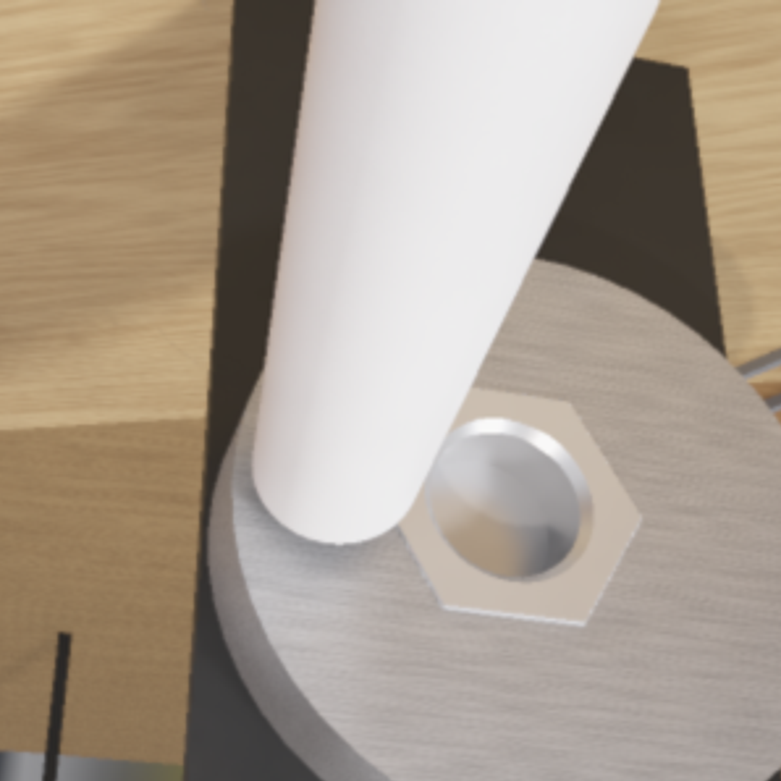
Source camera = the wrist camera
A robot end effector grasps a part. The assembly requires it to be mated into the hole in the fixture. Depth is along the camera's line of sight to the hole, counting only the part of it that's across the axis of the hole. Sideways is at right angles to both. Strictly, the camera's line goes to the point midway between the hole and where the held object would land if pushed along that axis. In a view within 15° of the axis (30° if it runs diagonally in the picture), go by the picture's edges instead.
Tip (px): [335, 466]
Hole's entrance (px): [510, 498]
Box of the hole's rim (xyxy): [433, 427, 585, 573]
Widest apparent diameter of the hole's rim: 162 px
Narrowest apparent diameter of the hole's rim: 133 px
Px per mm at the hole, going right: 4.8
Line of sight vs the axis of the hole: 37.2°
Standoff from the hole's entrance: 5.5 mm
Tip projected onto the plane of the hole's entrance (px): [327, 478]
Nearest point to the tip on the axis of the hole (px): [522, 487]
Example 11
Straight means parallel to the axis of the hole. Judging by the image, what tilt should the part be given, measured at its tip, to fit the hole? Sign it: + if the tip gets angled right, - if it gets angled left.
-7.2°
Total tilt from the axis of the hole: 9.3°
